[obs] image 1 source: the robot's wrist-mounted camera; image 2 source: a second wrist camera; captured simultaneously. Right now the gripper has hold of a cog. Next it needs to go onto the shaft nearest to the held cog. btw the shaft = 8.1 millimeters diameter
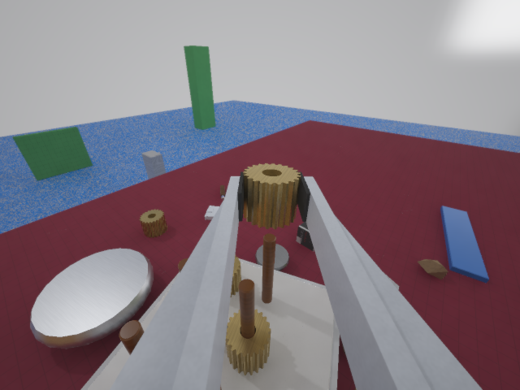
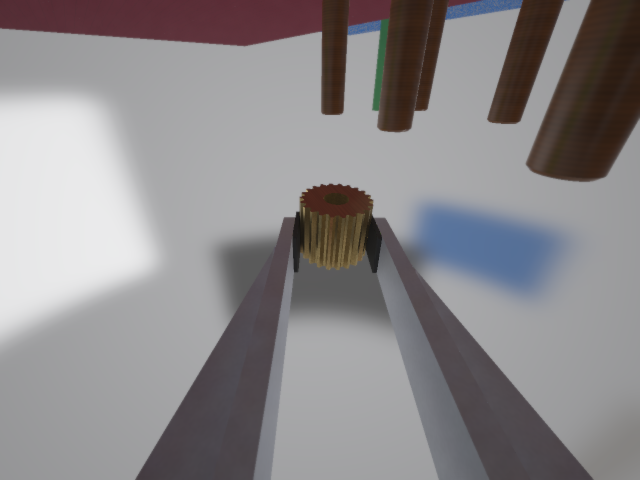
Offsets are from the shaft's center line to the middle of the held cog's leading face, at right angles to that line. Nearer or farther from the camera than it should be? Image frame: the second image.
nearer
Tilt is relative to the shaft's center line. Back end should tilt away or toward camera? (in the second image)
toward
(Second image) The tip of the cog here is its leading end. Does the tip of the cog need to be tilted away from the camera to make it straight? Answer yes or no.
yes
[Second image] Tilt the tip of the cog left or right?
Left
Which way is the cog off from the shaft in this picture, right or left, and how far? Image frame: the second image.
Right, 2.7 mm
